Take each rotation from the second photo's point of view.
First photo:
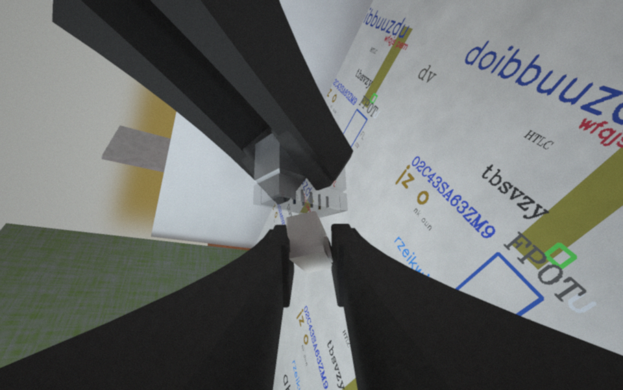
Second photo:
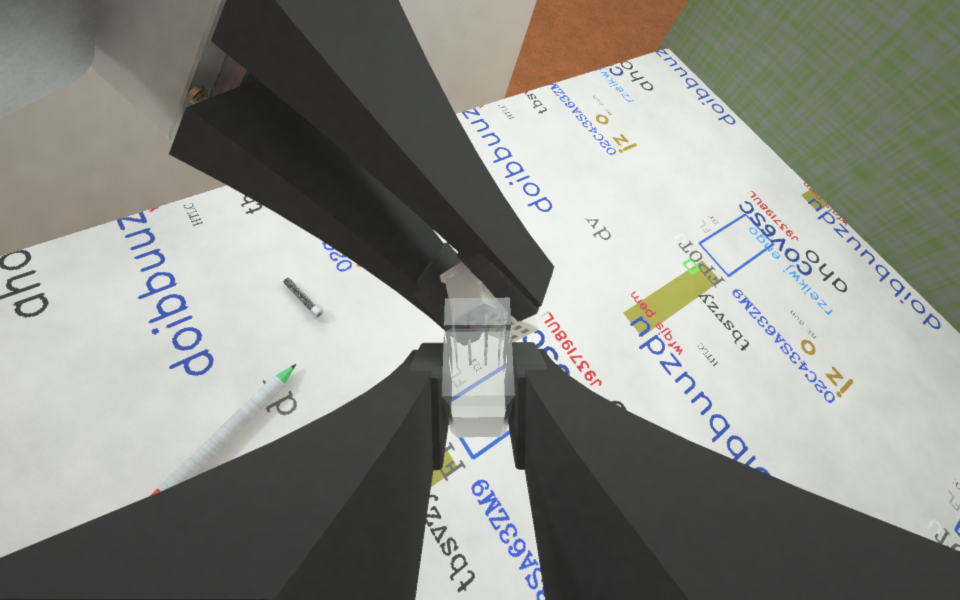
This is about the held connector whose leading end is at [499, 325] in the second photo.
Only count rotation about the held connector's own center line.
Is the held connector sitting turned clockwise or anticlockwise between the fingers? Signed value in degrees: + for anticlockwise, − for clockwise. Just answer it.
-9.8
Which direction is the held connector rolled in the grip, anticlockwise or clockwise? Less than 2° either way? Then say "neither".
Clockwise
